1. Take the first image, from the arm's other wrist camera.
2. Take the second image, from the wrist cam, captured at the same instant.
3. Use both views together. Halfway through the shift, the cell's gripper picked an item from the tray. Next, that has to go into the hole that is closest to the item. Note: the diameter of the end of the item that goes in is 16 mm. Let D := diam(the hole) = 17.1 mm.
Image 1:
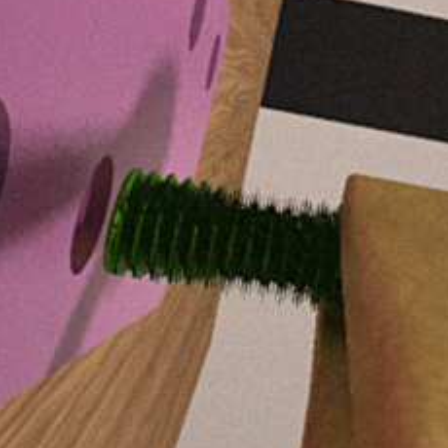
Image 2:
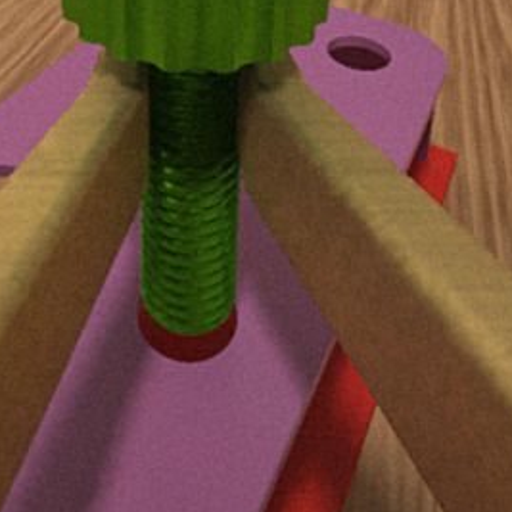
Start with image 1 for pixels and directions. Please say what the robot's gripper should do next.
It's lined up and straight, so guide it straight in.
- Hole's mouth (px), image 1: (93, 213)
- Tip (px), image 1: (121, 219)
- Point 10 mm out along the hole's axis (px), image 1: (161, 226)
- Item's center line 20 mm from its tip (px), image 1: (256, 243)
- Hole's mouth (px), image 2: (187, 312)
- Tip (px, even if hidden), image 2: (188, 293)
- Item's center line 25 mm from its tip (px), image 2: (190, 169)
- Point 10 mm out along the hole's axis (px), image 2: (187, 265)
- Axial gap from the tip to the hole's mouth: 0.0040 m
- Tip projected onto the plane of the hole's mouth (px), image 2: (187, 311)
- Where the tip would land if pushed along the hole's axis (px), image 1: (93, 214)
